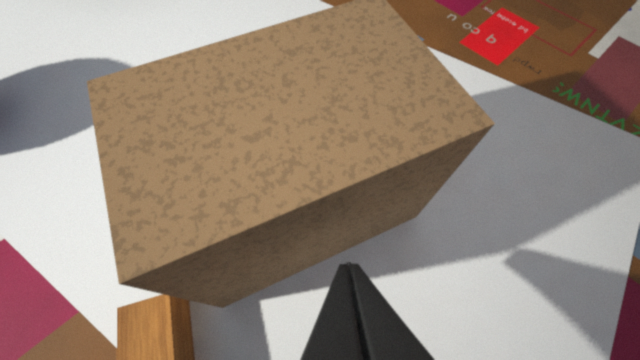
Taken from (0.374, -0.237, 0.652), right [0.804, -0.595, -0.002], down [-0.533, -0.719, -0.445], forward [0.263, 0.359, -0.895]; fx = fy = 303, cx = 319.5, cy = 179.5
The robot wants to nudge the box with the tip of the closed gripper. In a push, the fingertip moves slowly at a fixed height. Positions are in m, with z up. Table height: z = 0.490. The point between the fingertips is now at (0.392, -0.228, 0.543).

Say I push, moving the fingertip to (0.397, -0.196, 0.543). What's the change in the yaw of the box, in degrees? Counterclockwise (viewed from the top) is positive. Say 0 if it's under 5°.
0
